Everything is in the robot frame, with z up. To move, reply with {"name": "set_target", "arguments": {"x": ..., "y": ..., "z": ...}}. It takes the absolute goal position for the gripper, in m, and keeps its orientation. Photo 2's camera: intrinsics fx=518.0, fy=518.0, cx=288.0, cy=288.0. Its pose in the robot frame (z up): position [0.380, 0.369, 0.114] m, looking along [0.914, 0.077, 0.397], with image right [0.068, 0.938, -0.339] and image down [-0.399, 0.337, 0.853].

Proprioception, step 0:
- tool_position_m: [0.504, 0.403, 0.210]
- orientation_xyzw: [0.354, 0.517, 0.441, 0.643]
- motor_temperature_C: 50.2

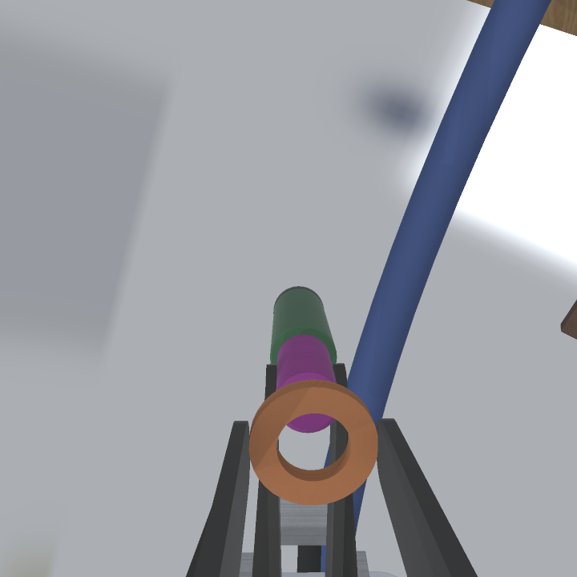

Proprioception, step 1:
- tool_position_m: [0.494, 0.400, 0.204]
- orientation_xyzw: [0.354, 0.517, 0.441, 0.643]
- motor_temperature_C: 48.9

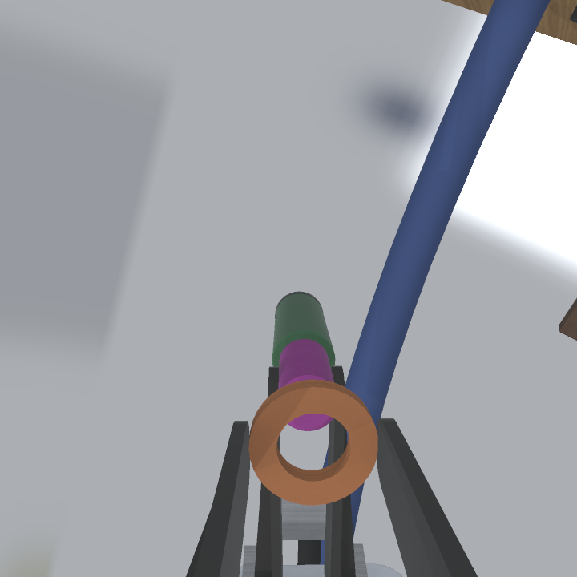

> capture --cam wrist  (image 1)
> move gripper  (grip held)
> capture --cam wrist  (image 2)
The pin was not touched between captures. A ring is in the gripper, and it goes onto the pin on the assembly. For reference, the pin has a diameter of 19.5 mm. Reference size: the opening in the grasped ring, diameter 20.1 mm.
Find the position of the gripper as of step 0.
[0.504, 0.403, 0.210]
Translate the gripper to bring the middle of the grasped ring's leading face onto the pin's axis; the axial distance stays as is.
{"name": "set_target", "arguments": {"x": 0.494, "y": 0.400, "z": 0.204}}
